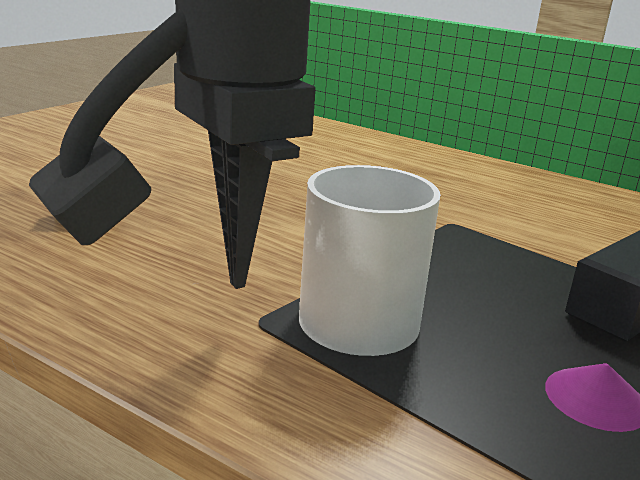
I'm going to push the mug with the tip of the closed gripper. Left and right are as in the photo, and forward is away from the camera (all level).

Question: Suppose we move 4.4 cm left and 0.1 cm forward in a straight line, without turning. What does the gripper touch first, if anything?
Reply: Nothing
